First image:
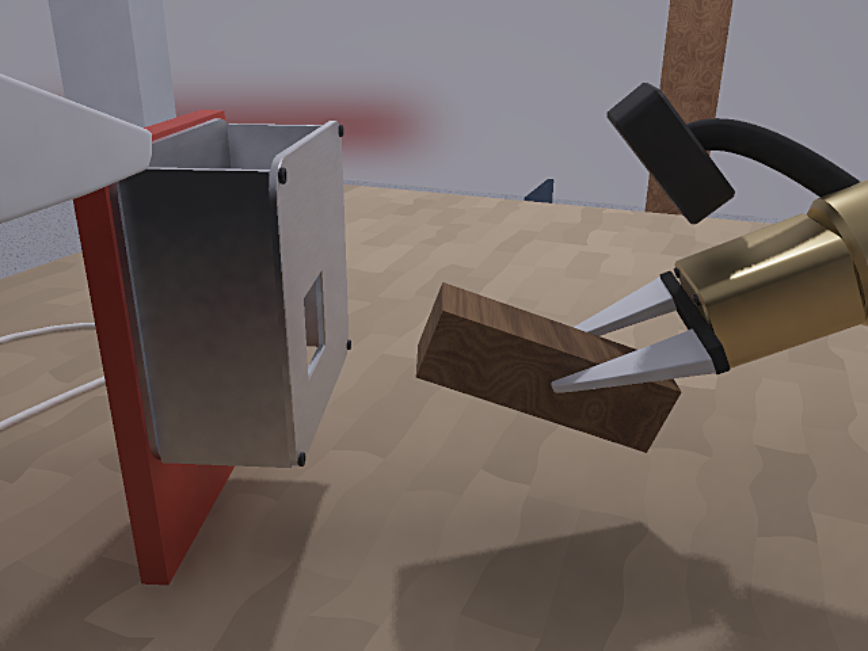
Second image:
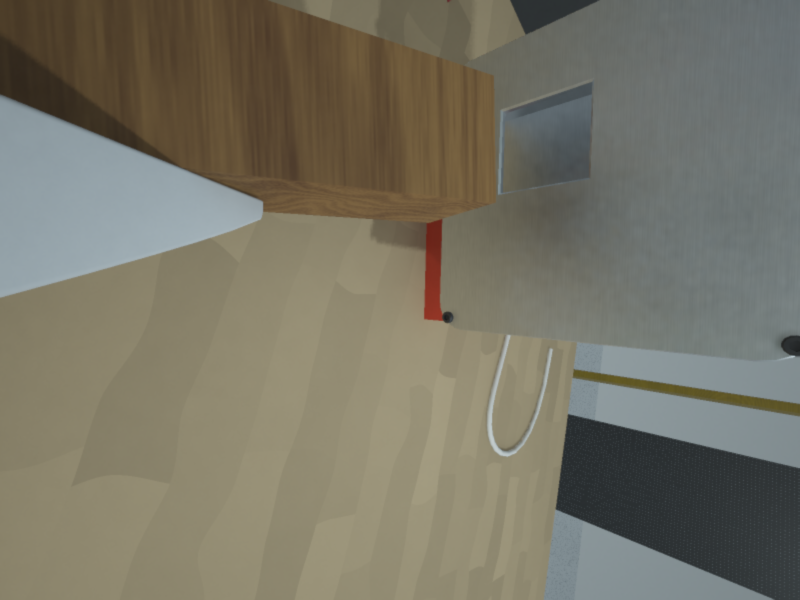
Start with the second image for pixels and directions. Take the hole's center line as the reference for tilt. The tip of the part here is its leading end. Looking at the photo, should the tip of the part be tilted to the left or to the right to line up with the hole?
To the left.
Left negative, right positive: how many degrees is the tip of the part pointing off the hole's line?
20°
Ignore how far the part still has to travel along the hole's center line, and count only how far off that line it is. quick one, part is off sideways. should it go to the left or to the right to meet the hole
to the right
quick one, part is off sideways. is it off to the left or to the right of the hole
to the left
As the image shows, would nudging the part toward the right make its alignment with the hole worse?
No
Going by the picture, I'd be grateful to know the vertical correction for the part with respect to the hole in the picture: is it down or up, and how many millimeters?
Up, 18.6 mm
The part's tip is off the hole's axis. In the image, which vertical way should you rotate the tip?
Down
